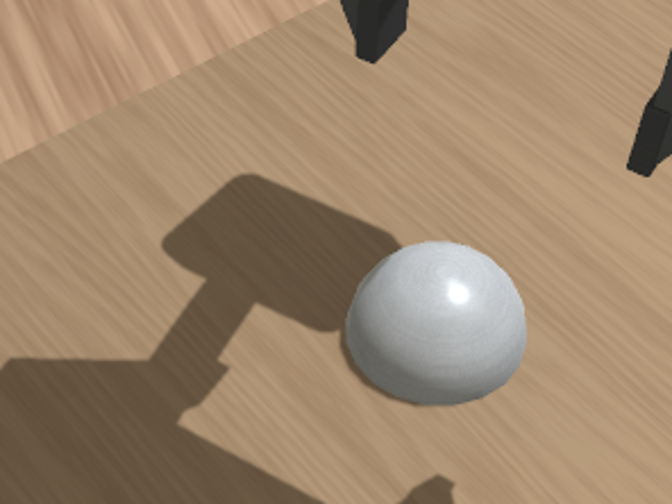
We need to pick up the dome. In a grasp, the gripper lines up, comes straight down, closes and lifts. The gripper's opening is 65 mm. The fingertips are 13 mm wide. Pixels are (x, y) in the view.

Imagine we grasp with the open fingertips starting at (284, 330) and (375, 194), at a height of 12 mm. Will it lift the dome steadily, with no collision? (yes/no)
no
